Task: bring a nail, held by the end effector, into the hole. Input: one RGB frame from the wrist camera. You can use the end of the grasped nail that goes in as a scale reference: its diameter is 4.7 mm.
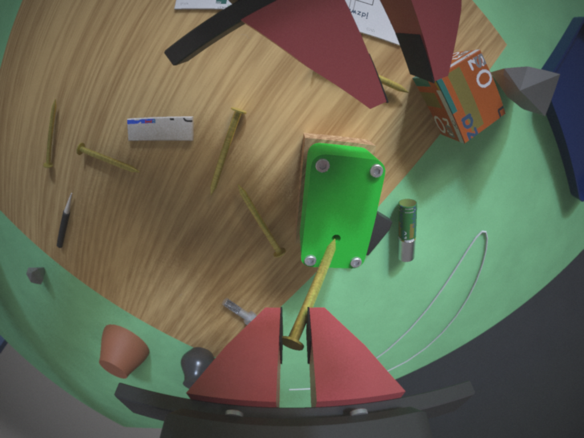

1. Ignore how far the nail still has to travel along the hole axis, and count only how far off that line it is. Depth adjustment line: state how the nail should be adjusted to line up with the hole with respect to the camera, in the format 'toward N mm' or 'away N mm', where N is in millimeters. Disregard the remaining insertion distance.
away 3.6 mm

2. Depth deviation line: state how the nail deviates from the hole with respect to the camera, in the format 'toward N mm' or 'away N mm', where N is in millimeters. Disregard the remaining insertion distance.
toward 3.6 mm

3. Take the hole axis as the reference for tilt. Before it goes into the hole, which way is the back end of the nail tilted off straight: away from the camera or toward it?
The back end is tilted 6° away from the camera.

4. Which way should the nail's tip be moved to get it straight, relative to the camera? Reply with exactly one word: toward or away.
away

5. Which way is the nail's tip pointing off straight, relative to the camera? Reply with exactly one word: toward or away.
toward

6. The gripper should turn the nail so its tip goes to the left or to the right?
So the tip goes to the left.

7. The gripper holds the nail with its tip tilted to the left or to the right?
The tip is tilted to the right.
